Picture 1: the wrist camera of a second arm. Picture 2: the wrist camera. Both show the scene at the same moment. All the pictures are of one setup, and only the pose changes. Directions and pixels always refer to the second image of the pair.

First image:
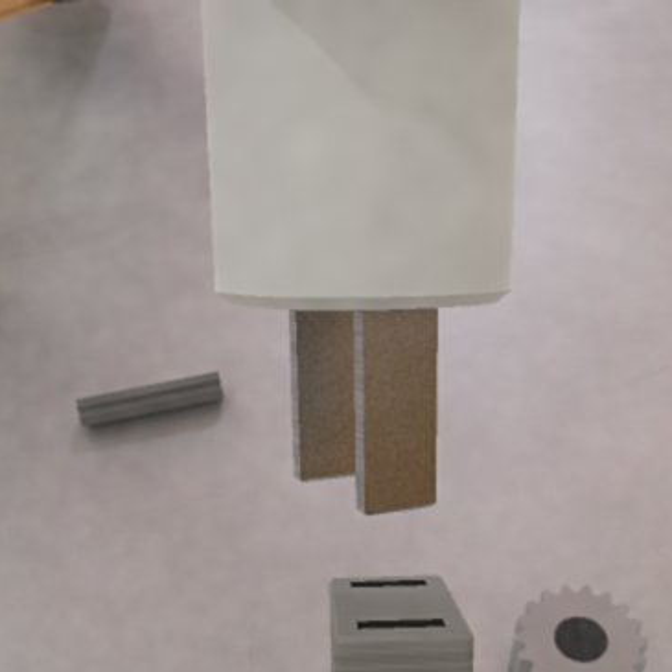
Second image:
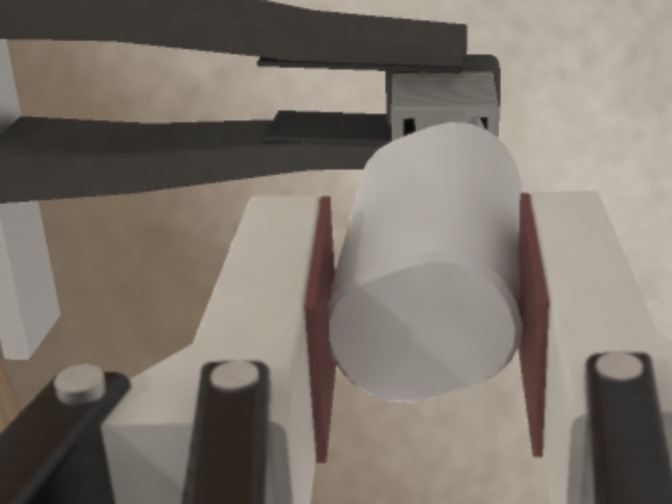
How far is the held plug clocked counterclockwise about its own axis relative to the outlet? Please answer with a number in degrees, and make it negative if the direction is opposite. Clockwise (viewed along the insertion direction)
23.2
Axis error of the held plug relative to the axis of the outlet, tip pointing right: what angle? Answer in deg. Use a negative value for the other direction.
4.6
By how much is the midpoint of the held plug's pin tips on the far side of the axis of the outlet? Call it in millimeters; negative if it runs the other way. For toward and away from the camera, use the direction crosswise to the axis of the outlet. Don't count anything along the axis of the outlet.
-3
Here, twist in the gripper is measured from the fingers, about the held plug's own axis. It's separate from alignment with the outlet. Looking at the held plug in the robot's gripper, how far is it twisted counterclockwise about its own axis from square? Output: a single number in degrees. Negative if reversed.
23.2
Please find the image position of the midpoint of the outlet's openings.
(445, 136)
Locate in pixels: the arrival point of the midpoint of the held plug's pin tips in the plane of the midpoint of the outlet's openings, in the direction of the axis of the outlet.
(445, 121)

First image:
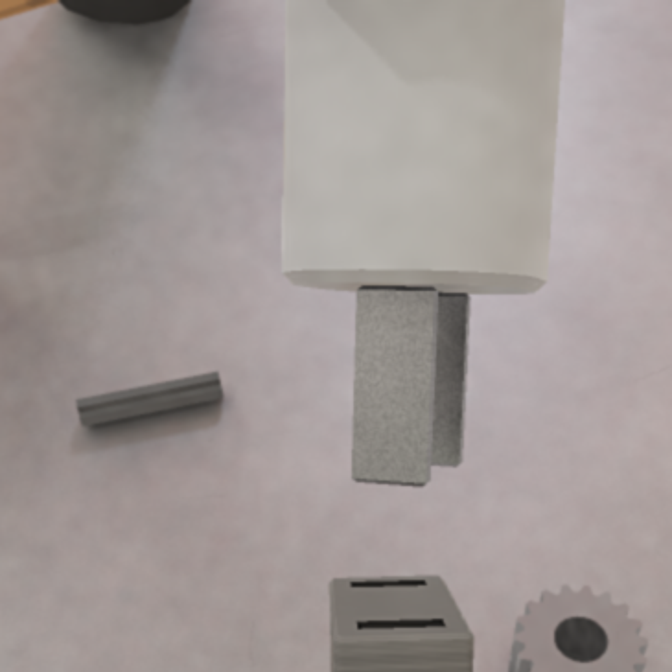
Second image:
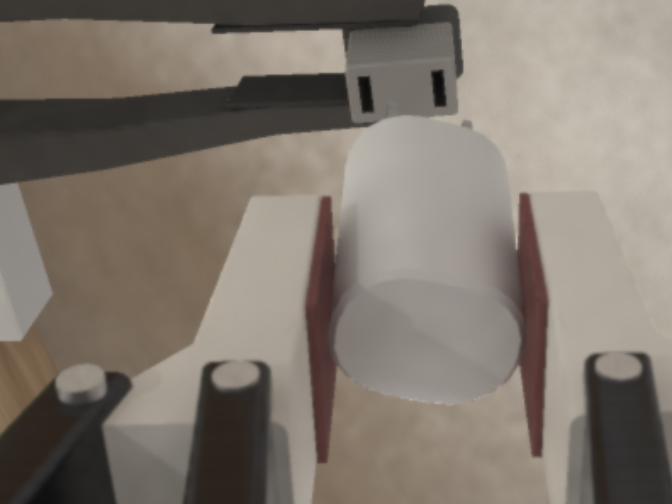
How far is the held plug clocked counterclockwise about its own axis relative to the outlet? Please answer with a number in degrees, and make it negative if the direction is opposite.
-20.6
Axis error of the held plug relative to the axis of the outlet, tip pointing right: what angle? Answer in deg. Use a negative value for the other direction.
0.1
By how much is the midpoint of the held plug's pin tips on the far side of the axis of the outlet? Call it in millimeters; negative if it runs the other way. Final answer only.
1
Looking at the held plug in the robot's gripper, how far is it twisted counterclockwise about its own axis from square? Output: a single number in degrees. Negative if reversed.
-16.1
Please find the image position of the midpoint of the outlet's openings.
(402, 91)
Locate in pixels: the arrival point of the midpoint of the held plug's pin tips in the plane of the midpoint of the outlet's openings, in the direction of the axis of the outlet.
(425, 99)
